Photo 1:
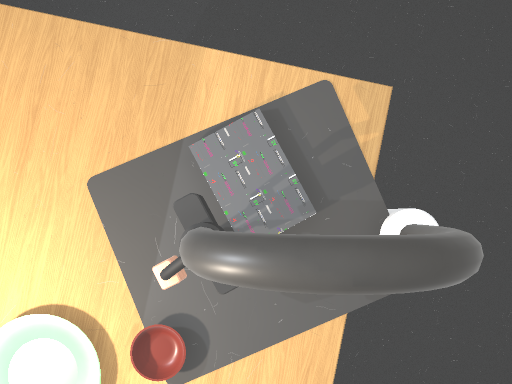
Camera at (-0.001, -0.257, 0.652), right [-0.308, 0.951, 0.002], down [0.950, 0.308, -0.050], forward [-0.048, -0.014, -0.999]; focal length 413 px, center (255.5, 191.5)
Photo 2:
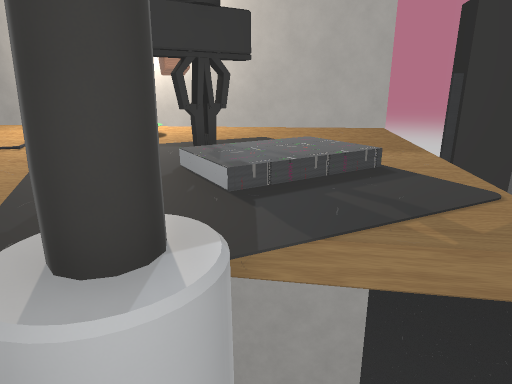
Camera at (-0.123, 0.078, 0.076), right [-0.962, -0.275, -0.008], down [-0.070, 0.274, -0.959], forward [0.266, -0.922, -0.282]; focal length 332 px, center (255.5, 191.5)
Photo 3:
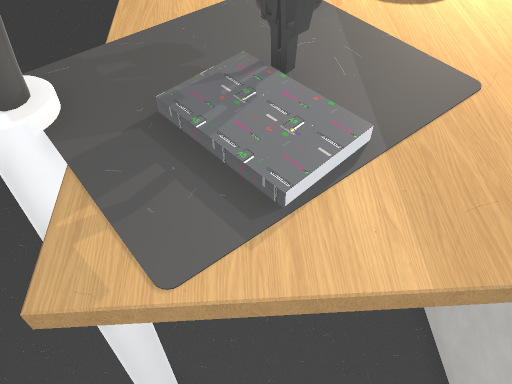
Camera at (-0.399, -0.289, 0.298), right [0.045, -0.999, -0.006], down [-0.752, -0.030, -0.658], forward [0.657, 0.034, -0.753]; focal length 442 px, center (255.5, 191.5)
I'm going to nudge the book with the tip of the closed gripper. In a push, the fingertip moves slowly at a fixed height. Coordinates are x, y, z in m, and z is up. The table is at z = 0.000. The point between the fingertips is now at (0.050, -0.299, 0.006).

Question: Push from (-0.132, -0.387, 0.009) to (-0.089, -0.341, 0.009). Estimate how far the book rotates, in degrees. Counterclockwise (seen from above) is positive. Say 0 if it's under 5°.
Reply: 0
